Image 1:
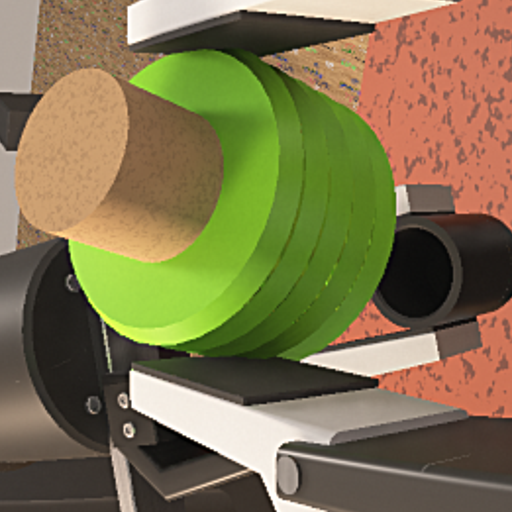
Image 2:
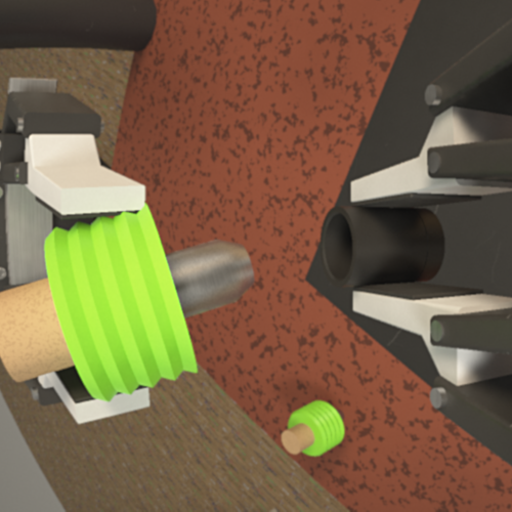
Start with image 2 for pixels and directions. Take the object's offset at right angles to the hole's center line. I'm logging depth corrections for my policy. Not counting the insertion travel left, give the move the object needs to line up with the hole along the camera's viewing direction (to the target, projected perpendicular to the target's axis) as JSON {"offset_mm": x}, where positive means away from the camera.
{"offset_mm": -3.4}
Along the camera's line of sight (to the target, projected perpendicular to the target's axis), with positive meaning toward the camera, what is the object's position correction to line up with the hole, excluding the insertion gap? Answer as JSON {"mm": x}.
{"mm": 3.4}
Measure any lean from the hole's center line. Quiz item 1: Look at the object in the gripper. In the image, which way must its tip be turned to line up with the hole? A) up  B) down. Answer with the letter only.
B
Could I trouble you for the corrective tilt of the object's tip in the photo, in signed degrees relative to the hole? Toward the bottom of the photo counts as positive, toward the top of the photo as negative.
+14.8°
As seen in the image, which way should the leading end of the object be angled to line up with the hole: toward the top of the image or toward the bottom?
bottom
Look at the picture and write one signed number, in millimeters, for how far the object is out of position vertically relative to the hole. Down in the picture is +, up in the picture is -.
+4.3 mm
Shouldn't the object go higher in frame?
Yes
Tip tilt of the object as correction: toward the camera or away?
As correction, the tip should be tilted 3.1° away from the camera.
